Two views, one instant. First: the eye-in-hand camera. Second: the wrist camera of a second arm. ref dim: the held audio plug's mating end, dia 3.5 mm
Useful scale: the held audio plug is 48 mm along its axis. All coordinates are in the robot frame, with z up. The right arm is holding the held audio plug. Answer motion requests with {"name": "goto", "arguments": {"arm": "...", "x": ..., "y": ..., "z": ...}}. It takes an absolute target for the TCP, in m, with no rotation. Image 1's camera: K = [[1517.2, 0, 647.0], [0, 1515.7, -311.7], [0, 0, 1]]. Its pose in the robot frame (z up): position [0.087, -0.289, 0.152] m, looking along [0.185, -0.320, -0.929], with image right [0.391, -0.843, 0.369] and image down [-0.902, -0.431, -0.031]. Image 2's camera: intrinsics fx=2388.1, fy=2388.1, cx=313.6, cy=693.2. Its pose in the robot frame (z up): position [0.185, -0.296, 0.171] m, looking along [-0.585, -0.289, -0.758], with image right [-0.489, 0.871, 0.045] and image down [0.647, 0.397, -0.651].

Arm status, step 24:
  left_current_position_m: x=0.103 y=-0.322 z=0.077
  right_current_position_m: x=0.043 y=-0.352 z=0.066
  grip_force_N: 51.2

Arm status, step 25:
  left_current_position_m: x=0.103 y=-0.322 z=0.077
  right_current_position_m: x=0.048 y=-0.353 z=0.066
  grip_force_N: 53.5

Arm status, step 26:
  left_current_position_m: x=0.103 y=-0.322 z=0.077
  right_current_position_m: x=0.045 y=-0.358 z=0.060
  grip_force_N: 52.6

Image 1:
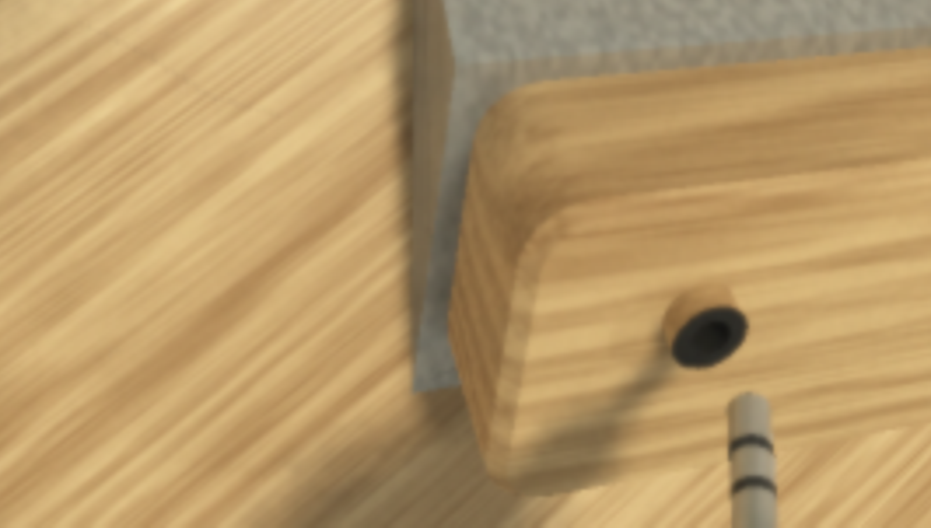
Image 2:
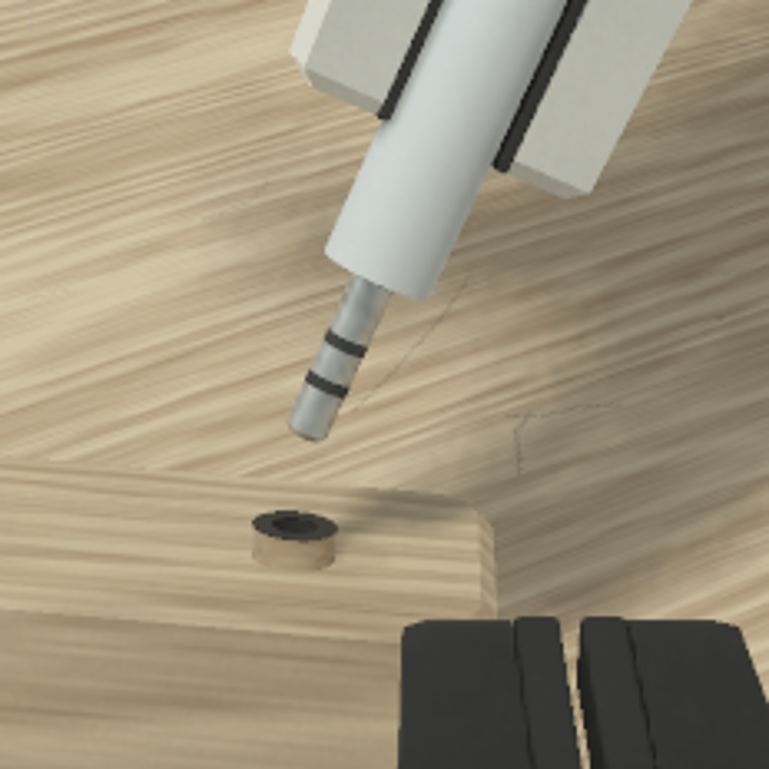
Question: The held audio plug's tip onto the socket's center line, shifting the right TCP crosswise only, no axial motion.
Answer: {"name": "goto", "arguments": {"arm": "right", "x": 0.044, "y": -0.359, "z": 0.059}}
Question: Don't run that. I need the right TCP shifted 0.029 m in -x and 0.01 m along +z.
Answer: {"name": "goto", "arguments": {"arm": "right", "x": 0.016, "y": -0.358, "z": 0.070}}
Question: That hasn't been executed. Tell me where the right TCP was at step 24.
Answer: x=0.043 y=-0.352 z=0.066
